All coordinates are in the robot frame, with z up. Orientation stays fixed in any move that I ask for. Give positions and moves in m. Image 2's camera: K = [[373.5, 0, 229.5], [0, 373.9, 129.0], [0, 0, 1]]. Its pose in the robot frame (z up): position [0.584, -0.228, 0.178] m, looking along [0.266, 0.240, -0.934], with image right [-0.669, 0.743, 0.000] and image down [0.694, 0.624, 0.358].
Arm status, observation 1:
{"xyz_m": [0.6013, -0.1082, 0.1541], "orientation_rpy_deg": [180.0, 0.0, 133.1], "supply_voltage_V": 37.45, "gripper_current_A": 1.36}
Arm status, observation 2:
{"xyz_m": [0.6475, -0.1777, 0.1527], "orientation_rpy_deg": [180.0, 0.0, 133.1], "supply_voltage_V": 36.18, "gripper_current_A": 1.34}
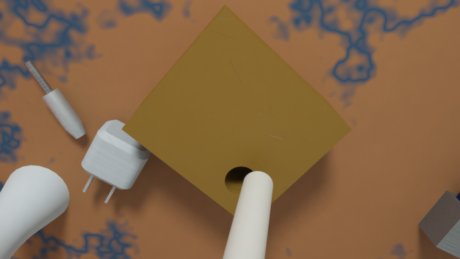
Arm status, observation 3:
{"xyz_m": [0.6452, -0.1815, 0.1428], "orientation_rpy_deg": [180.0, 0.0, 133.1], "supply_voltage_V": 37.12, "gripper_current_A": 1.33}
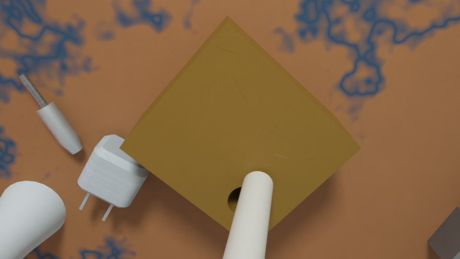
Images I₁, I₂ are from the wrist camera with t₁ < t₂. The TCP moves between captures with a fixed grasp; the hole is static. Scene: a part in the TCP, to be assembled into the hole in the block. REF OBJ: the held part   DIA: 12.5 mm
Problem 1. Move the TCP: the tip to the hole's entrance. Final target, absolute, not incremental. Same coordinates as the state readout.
[0.6554, -0.1796, 0.1416]
